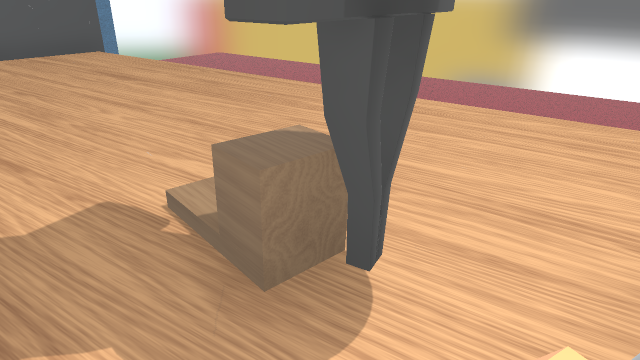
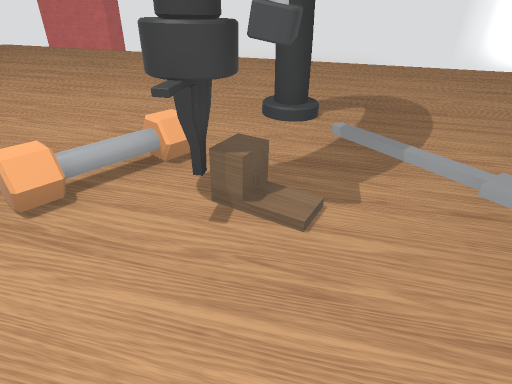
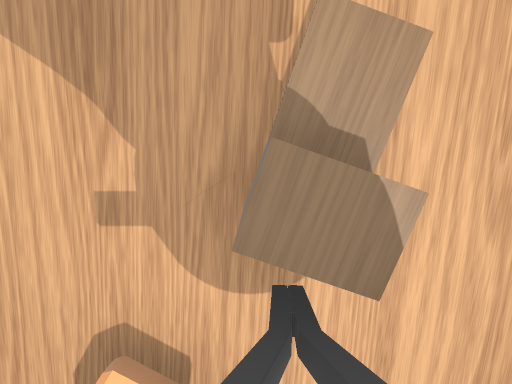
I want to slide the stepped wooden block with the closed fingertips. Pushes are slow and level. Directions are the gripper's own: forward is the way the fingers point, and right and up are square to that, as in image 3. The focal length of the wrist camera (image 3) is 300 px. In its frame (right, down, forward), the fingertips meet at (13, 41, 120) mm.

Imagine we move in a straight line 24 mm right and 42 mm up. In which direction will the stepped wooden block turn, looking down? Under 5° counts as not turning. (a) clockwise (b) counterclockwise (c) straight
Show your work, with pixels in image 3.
The push goes from (287, 295) to (353, 191).
In image 3, it goes mostly up.
The center of mass is at (321, 172).
The push's line passes right of the center of mass.
Pushing up, right of the center of mass, turns it counterclockwise.
Answer: b
